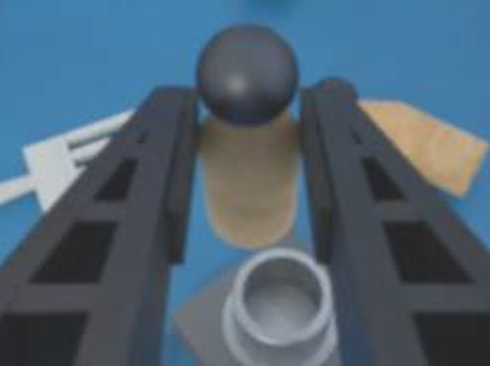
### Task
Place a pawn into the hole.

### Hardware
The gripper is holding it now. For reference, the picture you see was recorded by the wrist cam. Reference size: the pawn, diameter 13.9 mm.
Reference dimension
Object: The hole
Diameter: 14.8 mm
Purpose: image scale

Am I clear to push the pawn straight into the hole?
No. Swing the pawn's top 3 degrees farther from the camera, pivoting on its bottom. Shift the pawn 5.7 mm right and 2.3 mm closer to the camera. Then slide it straight in.
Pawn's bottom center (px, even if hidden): [251, 208]
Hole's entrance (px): [282, 293]
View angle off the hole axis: 22 degrees
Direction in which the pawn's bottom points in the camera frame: [0.03, 0.53, 0.85]
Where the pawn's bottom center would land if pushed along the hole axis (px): [252, 280]
